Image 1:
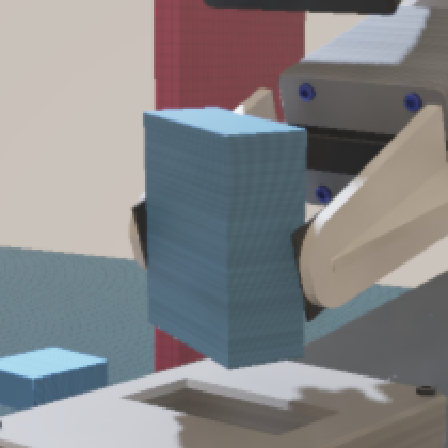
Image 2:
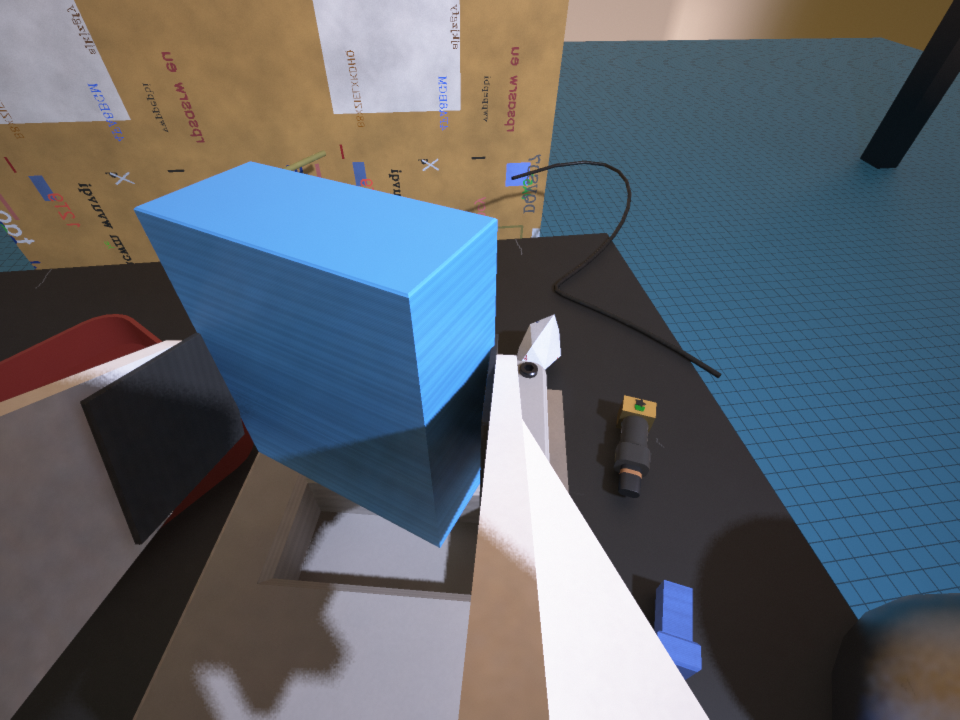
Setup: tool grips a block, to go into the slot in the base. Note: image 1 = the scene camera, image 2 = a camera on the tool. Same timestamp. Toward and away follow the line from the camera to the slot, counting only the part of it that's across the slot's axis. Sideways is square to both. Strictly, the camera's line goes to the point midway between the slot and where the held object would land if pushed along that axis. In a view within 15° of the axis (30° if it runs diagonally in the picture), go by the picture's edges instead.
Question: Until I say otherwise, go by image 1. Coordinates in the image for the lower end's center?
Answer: [222, 339]
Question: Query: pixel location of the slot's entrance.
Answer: [228, 404]
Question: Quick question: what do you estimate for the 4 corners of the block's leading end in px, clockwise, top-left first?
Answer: [148, 322], [218, 313], [303, 358], [228, 370]
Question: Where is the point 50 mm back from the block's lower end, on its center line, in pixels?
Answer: [221, 134]
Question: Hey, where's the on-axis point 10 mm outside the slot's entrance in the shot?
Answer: [229, 366]
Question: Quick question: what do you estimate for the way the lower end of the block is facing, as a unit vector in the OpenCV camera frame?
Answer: [-0.02, 0.95, 0.32]
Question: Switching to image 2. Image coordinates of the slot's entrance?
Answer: [392, 531]
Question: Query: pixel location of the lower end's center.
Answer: [373, 458]
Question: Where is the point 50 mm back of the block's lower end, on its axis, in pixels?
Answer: [317, 236]
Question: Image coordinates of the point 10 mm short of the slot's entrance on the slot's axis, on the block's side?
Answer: [387, 510]
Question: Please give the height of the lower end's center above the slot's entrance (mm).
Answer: 18.6 mm
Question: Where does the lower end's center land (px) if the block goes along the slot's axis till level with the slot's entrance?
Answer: [384, 502]
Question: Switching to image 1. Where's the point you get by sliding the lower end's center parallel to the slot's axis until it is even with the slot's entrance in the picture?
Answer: [222, 412]
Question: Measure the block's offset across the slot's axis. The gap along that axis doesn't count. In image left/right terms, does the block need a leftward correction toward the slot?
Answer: No
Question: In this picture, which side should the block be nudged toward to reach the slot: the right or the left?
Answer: It should be nudged toward the right.
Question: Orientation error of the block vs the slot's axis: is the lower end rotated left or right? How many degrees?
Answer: right, 1 degree
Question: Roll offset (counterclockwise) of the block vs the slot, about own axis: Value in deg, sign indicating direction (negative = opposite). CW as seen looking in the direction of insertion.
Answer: -24
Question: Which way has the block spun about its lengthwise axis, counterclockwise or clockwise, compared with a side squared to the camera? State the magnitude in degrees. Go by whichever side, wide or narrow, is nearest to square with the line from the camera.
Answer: counterclockwise, 27 degrees
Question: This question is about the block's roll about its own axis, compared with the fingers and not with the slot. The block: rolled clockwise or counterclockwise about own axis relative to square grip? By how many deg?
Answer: clockwise, 24 degrees
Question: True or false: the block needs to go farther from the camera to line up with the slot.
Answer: True
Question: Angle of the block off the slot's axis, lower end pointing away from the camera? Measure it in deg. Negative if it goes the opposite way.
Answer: 4
